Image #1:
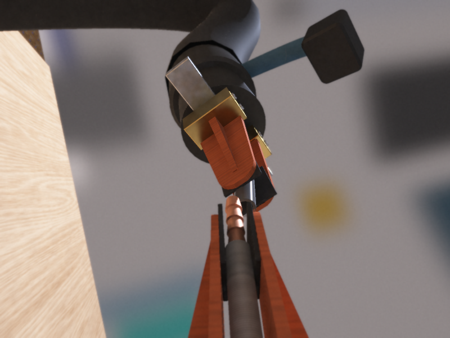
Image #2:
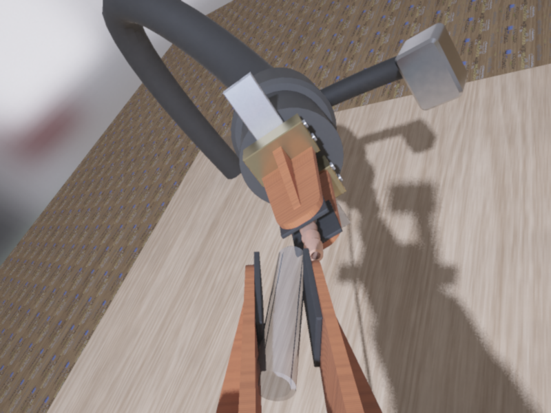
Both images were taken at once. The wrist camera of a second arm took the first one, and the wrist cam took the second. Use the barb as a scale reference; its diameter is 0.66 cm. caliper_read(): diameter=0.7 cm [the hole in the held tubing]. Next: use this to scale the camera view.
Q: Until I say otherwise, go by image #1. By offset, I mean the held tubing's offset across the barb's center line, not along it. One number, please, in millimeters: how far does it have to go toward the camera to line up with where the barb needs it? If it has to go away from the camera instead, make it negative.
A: +6.5 mm

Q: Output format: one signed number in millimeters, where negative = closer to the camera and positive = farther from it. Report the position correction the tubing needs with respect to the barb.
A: -6.5

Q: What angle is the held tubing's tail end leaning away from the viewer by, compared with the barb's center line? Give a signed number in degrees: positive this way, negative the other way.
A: 9

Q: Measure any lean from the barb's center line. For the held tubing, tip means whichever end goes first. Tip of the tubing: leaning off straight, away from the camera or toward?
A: Toward

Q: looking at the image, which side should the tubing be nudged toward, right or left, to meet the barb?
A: left

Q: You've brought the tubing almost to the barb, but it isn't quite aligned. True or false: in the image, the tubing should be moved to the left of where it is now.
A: True
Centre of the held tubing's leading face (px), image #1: (244, 208)
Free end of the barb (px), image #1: (232, 200)
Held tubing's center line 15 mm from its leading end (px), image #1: (244, 189)
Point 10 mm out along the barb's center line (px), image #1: (231, 184)
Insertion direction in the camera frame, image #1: [0.04, 0.57, -0.82]
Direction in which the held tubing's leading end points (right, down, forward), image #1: [-0.06, 0.45, -0.89]
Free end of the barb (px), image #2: (315, 255)
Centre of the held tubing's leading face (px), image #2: (292, 257)
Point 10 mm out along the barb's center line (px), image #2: (320, 274)
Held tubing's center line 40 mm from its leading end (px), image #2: (278, 358)
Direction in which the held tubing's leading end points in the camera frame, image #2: [0.12, -0.46, 0.88]
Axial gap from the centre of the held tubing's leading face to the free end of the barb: 1.7 mm
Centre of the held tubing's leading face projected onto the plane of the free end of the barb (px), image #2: (291, 254)
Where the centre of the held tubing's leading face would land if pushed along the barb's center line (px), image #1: (245, 211)
